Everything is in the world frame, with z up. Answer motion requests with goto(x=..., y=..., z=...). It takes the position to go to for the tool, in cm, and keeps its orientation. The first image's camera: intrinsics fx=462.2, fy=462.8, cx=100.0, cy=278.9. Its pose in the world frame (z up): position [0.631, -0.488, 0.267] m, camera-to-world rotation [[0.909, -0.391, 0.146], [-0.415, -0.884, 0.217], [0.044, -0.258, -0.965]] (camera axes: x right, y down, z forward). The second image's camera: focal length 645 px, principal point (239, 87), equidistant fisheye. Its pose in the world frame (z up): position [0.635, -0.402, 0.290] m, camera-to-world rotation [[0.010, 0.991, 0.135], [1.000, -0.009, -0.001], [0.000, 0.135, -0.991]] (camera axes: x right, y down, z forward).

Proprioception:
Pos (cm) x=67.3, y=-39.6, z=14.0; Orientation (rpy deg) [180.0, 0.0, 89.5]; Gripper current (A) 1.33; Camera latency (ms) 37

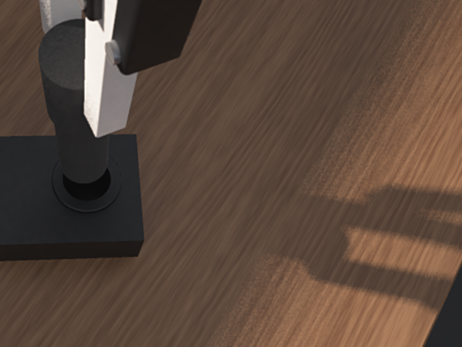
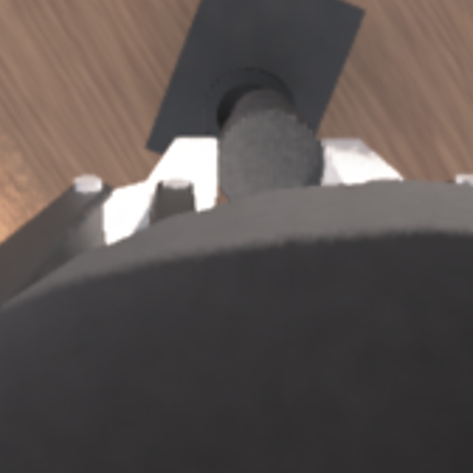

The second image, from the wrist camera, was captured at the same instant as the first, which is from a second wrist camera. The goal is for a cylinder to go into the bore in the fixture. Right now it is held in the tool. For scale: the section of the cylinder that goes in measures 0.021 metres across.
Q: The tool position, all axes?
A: x=67.3, y=-39.6, z=14.0

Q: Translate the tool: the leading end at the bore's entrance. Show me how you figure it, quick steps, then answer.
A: Now at x=67.3, y=-39.6, z=14.0
Move by x=0.0, y=-0.5, z=-0.8
x: 67.3 + 0.0 = 67.3
y: -39.6 - 0.5 = -40.1
z: 14.0 - 0.8 = 13.2
Answer: goto(x=67.3, y=-40.1, z=13.2)
